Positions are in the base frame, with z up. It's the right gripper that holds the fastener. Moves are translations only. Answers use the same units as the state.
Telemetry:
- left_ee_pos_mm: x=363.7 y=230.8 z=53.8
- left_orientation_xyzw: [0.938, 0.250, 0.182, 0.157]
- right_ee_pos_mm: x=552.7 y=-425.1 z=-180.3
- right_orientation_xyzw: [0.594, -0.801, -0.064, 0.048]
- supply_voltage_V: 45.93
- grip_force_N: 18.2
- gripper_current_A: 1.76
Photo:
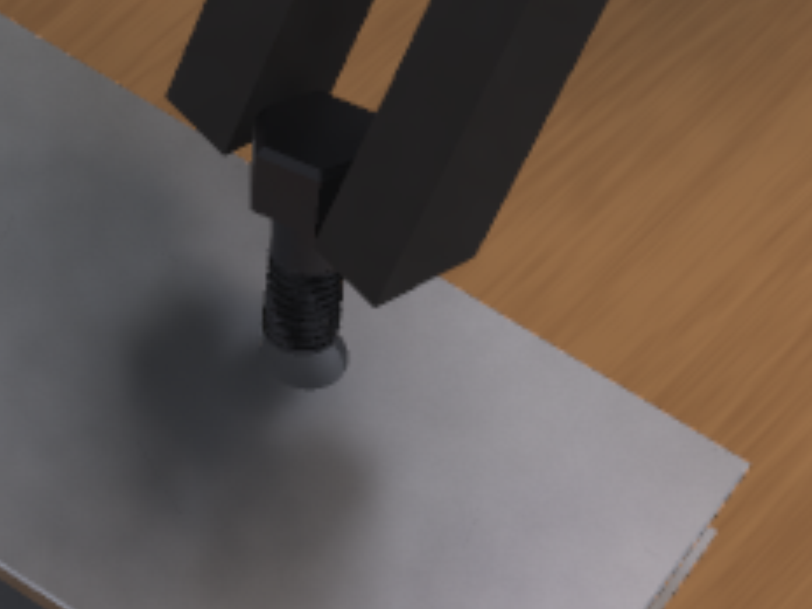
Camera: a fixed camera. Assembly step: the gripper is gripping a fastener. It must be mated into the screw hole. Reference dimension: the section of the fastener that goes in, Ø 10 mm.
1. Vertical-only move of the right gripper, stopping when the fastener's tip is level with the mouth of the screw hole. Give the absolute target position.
x=552.7 y=-425.1 z=-183.3

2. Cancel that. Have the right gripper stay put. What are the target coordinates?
x=552.7 y=-425.1 z=-180.3
